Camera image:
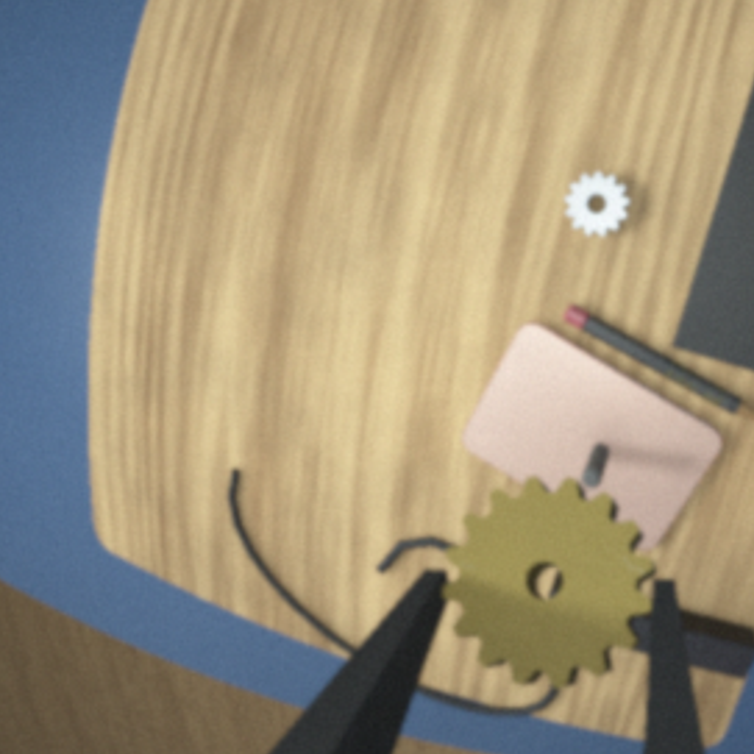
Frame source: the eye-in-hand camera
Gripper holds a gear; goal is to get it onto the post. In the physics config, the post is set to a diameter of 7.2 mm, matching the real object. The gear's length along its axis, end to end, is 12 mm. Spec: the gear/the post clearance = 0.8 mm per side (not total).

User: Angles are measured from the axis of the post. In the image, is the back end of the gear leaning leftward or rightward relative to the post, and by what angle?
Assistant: Leftward, 13°

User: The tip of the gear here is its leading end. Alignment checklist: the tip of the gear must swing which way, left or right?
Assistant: left

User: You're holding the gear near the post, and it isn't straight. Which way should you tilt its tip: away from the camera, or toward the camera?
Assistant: toward

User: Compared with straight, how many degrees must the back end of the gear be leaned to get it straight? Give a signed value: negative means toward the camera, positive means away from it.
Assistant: +31°

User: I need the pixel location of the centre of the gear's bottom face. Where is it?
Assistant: (555, 584)

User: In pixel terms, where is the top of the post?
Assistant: (591, 479)

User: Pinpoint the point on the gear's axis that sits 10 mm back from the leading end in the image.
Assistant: (546, 581)

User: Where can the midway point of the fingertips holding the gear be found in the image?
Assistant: (548, 587)

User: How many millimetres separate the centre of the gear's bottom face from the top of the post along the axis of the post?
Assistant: Can't tell exactly at this size: roughly 60 to 85 mm. A closer look would settle it.

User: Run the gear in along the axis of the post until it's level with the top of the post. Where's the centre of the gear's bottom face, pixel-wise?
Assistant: (590, 479)

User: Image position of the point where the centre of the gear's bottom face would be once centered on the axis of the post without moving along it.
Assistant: (556, 585)
